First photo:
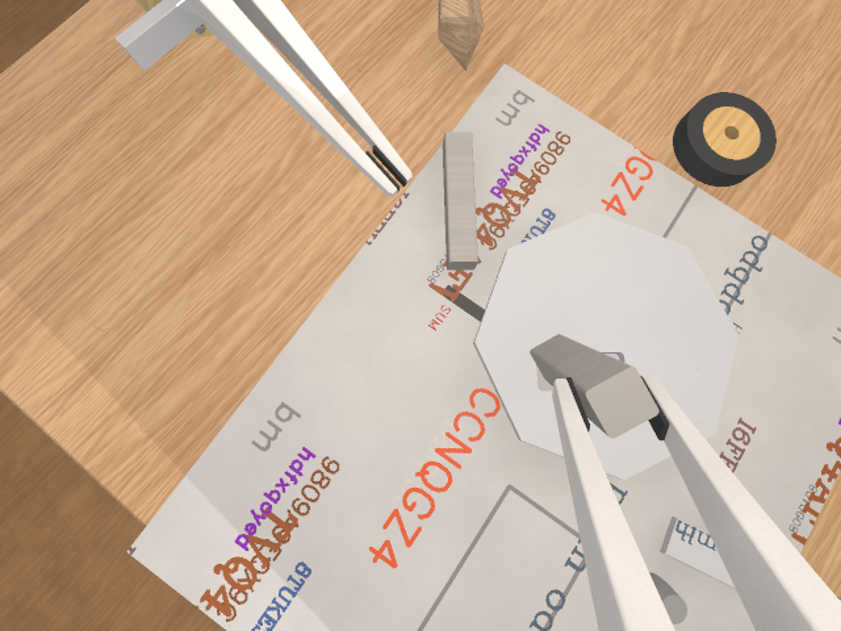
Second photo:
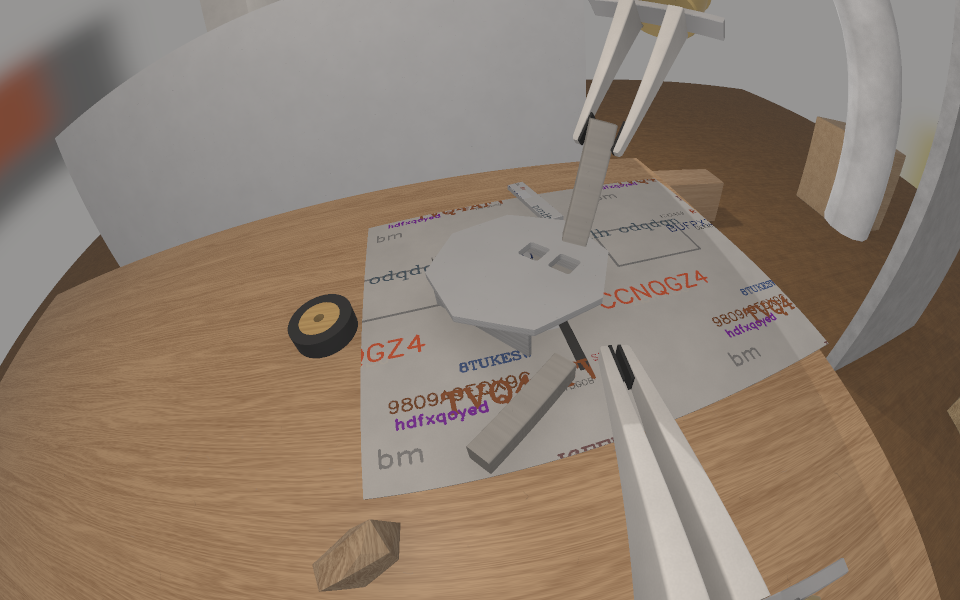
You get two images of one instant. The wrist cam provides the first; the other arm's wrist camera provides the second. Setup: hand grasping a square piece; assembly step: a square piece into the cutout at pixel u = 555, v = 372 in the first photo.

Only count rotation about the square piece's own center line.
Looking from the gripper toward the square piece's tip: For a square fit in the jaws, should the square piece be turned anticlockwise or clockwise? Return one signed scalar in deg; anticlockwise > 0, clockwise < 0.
-28
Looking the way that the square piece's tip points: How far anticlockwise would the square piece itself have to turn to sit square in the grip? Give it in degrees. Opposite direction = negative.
-28
